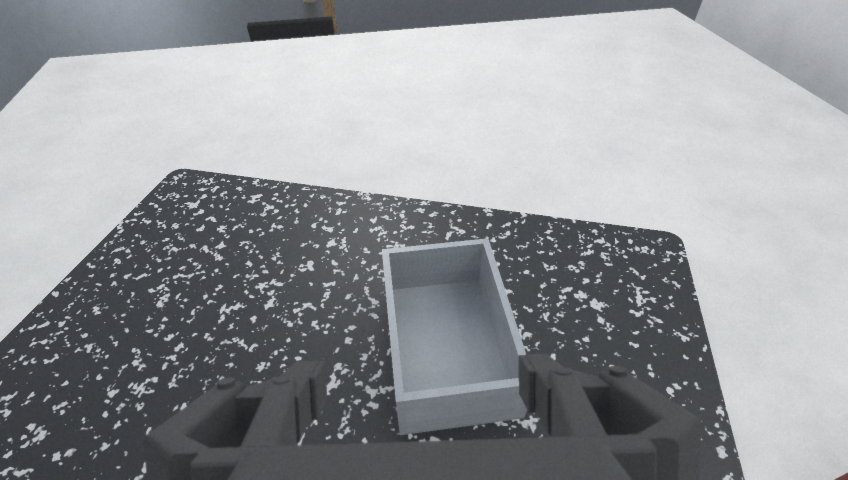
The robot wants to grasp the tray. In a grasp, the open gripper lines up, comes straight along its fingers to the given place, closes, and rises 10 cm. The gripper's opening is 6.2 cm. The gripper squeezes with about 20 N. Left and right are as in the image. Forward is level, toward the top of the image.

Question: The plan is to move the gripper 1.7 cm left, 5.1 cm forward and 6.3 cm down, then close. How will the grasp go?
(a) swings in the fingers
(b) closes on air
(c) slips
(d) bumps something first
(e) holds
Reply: e

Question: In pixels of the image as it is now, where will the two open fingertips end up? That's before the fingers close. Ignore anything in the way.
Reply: [328, 347] and [452, 343]
